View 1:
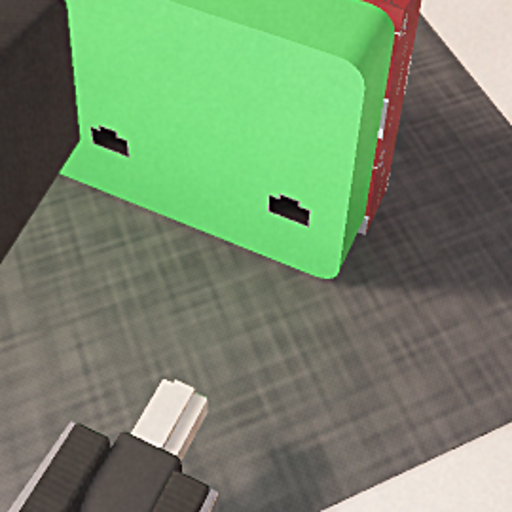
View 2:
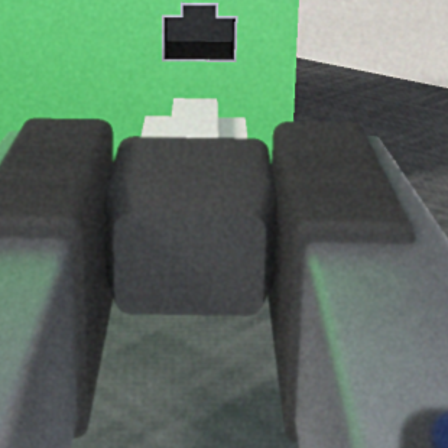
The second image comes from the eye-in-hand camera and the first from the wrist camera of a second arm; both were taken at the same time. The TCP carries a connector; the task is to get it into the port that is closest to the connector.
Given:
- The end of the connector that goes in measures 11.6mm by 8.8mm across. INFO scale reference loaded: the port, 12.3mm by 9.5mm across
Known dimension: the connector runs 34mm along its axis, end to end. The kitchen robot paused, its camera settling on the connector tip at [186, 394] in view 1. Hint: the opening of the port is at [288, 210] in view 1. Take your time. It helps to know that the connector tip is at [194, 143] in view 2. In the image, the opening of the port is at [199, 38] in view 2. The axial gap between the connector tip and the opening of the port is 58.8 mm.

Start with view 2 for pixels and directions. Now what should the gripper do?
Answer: It's lined up and straight, so push it straight in.
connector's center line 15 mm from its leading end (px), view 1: [153, 453]
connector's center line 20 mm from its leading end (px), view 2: [192, 205]
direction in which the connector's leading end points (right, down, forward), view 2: [0.02, -0.35, 0.94]
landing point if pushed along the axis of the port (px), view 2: [199, 39]
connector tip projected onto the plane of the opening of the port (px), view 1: [288, 211]
